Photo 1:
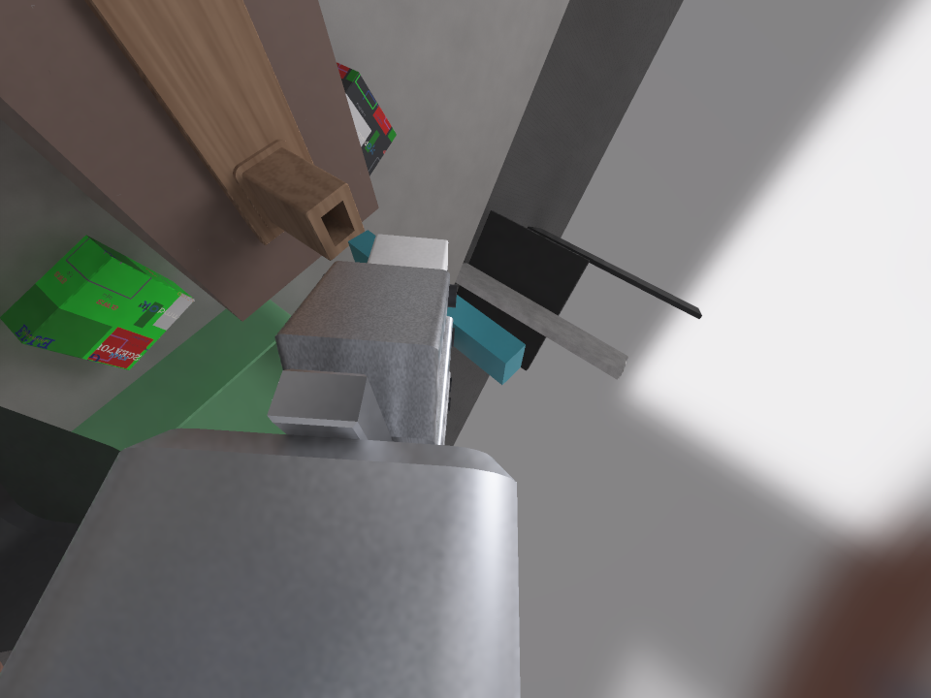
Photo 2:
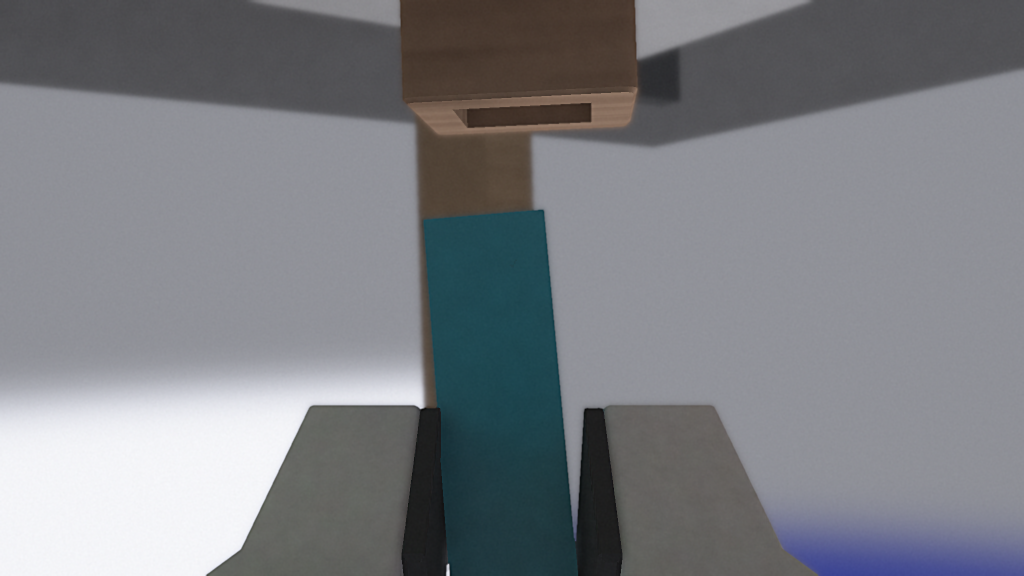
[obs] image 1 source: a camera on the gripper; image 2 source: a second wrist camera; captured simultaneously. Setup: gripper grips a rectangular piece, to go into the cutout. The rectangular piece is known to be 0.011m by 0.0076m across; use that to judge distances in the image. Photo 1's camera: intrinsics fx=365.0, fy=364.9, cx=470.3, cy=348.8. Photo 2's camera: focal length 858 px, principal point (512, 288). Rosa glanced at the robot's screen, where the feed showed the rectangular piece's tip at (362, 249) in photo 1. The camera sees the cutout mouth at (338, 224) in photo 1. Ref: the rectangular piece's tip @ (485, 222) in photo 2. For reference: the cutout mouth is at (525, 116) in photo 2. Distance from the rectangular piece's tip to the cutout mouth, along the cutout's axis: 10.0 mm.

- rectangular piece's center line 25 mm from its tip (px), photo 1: (414, 289)
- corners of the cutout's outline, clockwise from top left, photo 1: (320, 217), (342, 200), (354, 230), (335, 247)
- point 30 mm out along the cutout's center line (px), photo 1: (409, 267)
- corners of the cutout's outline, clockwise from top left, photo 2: (452, 109), (591, 102), (591, 122), (467, 128)
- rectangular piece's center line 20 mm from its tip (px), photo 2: (503, 436)
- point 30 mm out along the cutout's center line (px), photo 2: (534, 431)
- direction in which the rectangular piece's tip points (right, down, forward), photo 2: [-0.09, -0.99, 0.12]
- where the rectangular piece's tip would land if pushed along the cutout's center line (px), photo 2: (482, 115)
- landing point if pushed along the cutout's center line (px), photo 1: (340, 235)
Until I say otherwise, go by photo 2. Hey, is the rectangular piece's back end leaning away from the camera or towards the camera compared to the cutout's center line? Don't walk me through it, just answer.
towards
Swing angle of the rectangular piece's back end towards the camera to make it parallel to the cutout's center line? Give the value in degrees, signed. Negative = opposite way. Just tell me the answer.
-7
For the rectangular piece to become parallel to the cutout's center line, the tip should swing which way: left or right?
right
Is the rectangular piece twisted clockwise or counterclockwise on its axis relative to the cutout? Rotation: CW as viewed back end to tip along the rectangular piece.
clockwise
